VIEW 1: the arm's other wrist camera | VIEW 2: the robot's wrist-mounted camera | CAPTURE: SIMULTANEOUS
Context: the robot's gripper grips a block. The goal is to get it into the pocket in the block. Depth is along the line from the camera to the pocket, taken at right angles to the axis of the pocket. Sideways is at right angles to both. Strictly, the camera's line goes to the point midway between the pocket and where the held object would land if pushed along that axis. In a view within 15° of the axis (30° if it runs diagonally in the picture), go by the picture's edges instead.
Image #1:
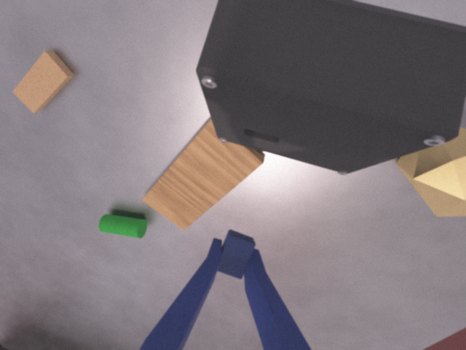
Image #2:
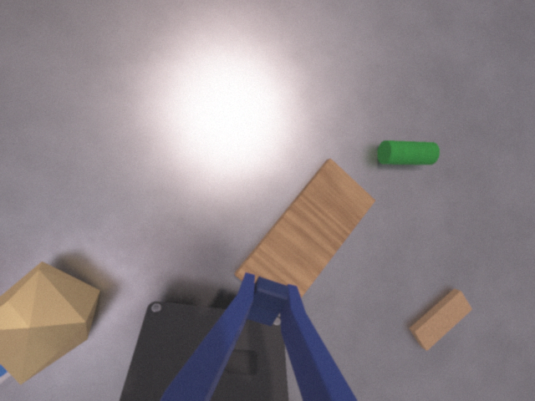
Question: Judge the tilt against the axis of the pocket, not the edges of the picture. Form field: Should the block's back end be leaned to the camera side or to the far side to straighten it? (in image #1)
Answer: The back end should be leaned 8.8° to the camera side.

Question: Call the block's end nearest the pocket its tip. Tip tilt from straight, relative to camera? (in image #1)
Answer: 8.8° toward the camera.

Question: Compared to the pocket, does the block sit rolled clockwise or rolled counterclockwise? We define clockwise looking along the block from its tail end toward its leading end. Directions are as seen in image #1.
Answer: clockwise

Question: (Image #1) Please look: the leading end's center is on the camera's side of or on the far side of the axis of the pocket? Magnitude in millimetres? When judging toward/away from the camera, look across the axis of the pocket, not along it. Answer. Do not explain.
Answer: far side, 0.6 mm

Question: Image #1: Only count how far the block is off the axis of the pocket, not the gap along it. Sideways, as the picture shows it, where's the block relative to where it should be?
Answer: Too far right

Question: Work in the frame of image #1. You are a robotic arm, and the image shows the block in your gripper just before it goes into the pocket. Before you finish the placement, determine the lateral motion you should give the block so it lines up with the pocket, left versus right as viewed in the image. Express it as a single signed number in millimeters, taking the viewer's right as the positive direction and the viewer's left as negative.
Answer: -4.6 mm

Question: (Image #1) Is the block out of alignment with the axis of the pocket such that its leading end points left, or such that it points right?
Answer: right
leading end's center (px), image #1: [242, 235]
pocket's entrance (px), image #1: [260, 137]
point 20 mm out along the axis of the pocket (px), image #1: [250, 172]
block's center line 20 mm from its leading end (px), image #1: [228, 271]
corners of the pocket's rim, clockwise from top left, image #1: [243, 128], [280, 138], [276, 144], [243, 135]
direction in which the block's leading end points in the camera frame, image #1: [0.37, -0.93, -0.05]
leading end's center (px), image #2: [257, 315]
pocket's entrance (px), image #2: [241, 360]
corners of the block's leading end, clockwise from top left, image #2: [244, 304], [270, 313], [269, 326], [242, 317]
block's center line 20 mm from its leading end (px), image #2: [273, 287]
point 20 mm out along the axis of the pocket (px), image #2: [250, 346]
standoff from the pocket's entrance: 52.2 mm
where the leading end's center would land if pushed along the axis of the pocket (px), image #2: [234, 359]
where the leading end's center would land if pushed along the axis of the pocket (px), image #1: [269, 139]
